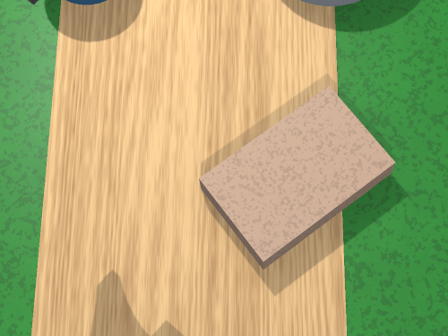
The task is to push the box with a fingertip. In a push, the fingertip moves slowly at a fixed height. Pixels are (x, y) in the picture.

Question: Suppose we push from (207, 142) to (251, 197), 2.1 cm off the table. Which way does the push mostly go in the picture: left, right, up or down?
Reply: down

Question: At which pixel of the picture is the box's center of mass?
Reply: (296, 176)

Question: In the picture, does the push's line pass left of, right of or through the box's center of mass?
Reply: Left of it

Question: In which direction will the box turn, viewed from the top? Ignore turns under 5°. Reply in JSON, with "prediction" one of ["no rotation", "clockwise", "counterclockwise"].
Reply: {"prediction": "counterclockwise"}
